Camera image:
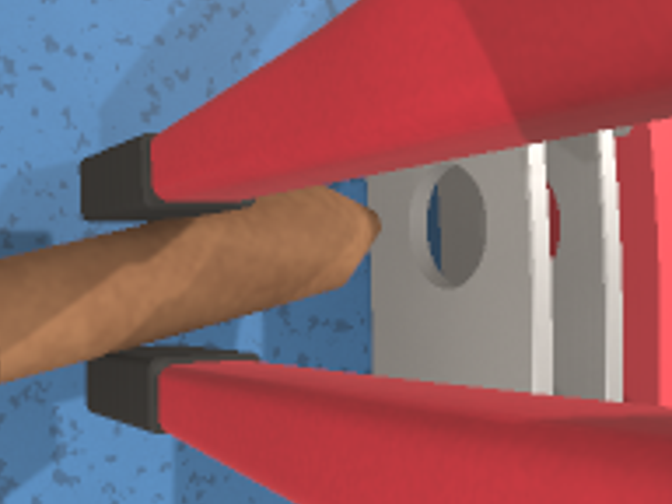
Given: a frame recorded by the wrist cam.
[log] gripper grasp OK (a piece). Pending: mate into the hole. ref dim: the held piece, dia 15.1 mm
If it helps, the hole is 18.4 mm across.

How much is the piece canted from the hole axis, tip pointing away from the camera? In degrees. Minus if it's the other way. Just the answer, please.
0

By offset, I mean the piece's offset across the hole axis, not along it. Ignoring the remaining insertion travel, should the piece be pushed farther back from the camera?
No.

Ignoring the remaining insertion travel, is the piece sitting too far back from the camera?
Yes.

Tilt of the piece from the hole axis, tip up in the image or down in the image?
Up

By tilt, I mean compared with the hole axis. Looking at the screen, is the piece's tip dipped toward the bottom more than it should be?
No
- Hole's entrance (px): [446, 225]
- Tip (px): [373, 222]
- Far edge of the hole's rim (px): [408, 226]
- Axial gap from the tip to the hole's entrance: 11.1 mm
